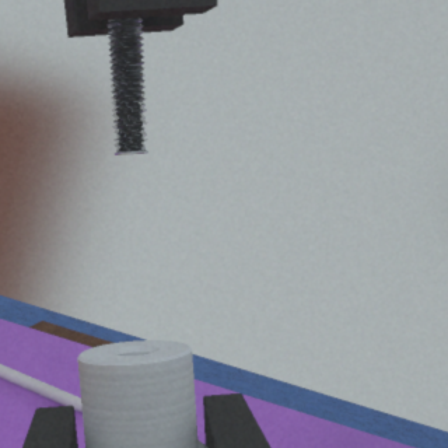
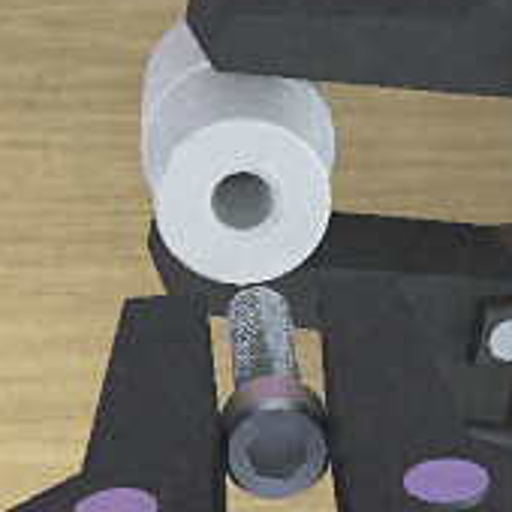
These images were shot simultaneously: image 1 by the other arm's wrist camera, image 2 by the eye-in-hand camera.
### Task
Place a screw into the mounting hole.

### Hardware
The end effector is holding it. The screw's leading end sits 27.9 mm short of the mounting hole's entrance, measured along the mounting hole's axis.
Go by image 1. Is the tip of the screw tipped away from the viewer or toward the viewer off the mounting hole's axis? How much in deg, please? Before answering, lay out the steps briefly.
Tip at (131, 154)
10 mm back along its center line: (127, 80)
If it were straight, that would be at (125, 80)
The difference has a component of 0.1 px toward the viewer
At about 0.72 px/mm, that's 0.1 / 0.72 = 0.1 mm
Its back end leans asin(0.1 / 10) = 1° that way, so its tip points away from the viewer
Answer: away, 1 degree
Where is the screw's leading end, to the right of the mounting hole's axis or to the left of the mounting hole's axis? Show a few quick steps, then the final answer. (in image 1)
Tip at (131, 154), mounting hole at (134, 350)
Gap along the axis ≈ 27.9 mm
Pushed straight in, it lands at (145, 350)
Its miss has a component of 11.6 px to the right
Scale that way ≈ 6.92 px/mm
Offset = 11.6 / 6.92 = 1.7 mm
Answer: right
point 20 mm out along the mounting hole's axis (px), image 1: (123, 211)
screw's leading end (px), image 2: (257, 313)
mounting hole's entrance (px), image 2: (242, 204)
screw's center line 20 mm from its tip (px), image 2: (273, 426)
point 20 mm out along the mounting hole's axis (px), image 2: (249, 292)
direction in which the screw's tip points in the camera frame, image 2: [-0.03, -0.31, 0.95]
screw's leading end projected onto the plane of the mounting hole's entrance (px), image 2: (247, 188)
